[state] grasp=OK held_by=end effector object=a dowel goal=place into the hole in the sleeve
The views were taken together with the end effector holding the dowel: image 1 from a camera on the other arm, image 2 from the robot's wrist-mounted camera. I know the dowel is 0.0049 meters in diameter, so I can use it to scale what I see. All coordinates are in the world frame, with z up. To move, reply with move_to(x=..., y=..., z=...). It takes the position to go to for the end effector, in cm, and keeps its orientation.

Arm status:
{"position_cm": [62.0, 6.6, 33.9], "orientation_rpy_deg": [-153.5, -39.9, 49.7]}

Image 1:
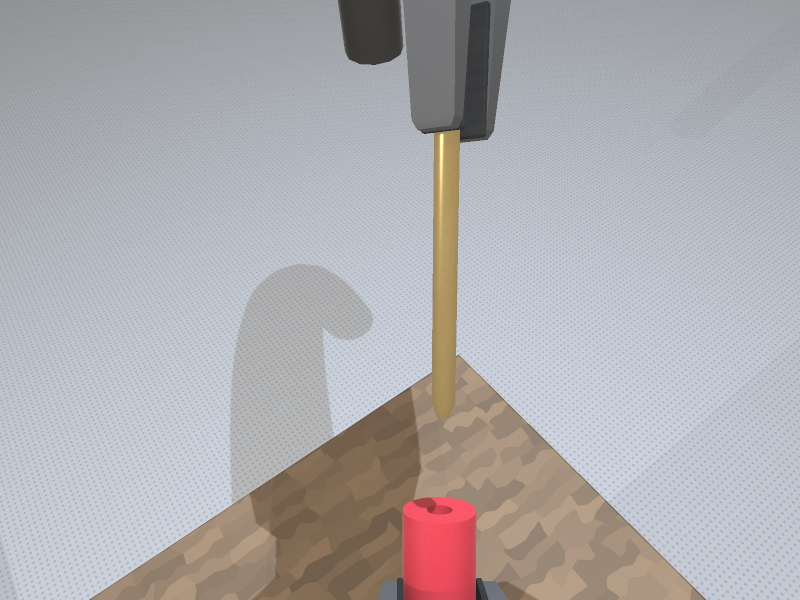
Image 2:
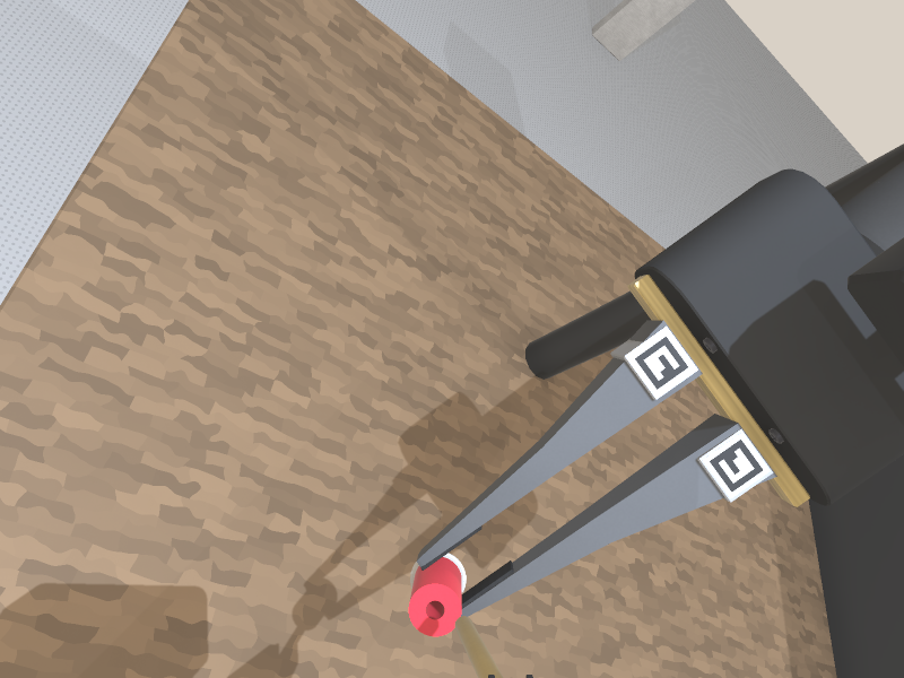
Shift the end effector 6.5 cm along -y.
move_to(x=62.0, y=0.1, z=33.9)
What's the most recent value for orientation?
[-153.5, -39.9, 49.7]
